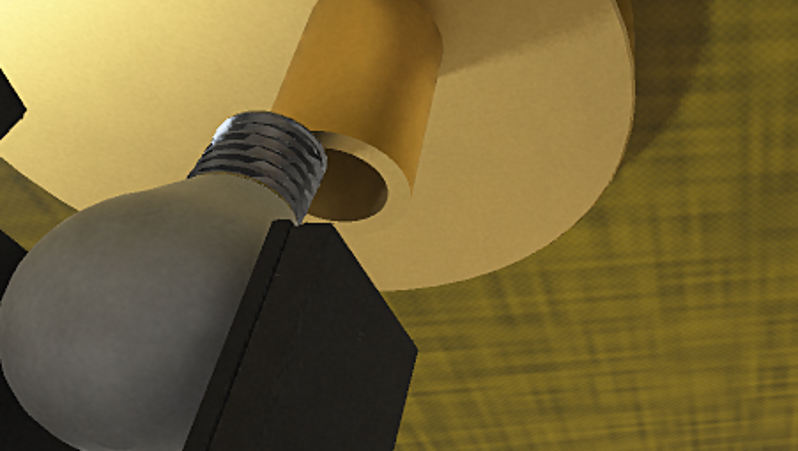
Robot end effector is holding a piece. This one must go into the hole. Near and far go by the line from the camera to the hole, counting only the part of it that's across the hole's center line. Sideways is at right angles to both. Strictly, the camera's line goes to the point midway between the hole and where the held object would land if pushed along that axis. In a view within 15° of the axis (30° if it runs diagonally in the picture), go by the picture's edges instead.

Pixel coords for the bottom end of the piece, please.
[274, 150]
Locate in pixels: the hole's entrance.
[332, 186]
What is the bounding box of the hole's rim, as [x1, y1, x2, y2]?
[273, 147, 388, 221]
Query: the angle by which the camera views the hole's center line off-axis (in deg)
47.9°
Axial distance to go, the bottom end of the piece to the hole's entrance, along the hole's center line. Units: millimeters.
2.0 mm
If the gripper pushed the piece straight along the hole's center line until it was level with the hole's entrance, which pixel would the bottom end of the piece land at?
[279, 138]
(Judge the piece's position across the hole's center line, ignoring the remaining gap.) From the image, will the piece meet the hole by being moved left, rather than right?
No
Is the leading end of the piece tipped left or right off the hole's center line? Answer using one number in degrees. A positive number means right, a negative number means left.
4.8
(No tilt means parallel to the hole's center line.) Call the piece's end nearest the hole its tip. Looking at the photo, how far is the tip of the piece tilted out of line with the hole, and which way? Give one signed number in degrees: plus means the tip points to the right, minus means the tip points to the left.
4.8°
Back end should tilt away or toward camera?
away
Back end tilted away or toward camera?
toward
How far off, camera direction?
5.4 mm too close to the camera.
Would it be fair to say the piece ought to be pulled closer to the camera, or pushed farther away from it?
pushed
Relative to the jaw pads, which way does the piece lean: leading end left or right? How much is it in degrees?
left, 3.9°
